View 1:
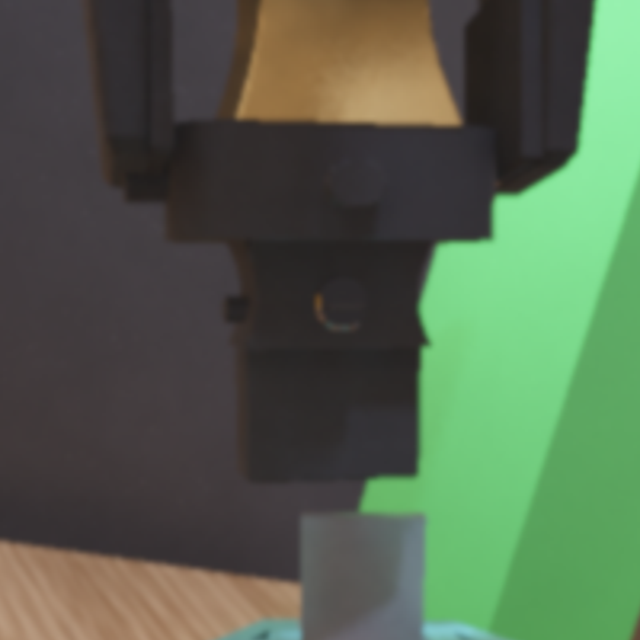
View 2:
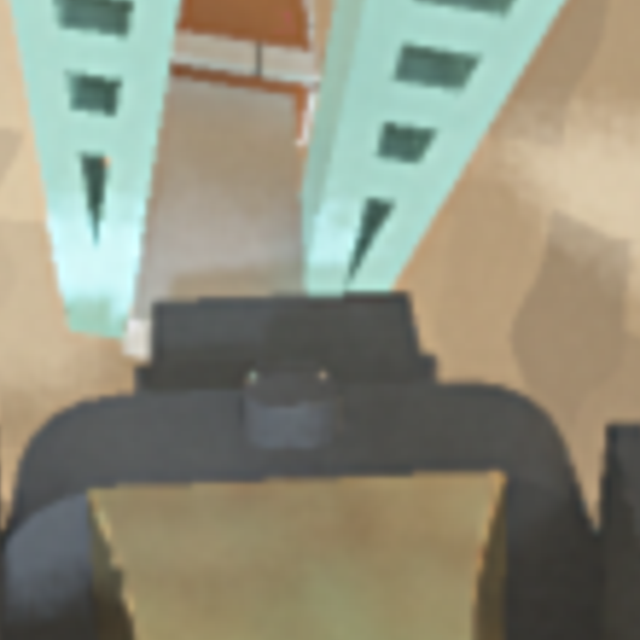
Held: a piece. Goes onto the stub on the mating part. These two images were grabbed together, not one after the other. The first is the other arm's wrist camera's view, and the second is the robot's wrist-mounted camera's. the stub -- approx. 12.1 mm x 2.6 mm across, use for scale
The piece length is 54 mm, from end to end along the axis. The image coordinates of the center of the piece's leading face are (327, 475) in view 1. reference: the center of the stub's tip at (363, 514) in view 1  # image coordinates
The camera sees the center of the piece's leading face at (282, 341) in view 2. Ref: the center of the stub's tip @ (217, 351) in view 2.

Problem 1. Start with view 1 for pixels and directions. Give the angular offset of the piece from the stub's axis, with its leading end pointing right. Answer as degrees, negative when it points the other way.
1
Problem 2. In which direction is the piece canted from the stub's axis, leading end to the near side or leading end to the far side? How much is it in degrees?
0°
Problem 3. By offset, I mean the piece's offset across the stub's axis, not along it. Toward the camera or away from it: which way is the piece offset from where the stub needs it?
Toward
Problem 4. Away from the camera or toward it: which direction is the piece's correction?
Away from the camera.
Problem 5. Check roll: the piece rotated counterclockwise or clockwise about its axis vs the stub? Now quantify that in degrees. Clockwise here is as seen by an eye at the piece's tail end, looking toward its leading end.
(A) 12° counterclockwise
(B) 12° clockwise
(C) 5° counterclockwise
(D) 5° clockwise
A
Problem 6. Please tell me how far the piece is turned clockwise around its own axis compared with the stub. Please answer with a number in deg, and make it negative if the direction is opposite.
-12
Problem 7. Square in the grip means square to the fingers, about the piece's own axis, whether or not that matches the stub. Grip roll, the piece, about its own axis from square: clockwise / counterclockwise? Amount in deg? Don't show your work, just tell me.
2° counterclockwise
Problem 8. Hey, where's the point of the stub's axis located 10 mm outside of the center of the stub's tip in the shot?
(365, 411)
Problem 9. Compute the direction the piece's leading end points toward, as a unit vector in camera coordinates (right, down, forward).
[0.00, 0.98, 0.19]
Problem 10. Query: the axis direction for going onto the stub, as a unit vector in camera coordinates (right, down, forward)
[-0.01, 0.98, 0.18]
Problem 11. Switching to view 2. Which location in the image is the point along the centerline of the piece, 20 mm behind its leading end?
(293, 511)
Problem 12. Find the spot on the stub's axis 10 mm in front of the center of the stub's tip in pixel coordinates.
(214, 426)
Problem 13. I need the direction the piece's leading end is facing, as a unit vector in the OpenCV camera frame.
[-0.01, -0.36, 0.93]
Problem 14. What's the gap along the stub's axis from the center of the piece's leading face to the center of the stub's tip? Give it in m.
0.0043 m
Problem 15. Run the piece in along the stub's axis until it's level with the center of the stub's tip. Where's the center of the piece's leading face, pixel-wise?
(281, 310)
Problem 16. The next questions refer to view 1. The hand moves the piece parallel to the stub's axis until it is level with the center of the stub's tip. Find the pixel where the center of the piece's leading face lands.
(326, 520)
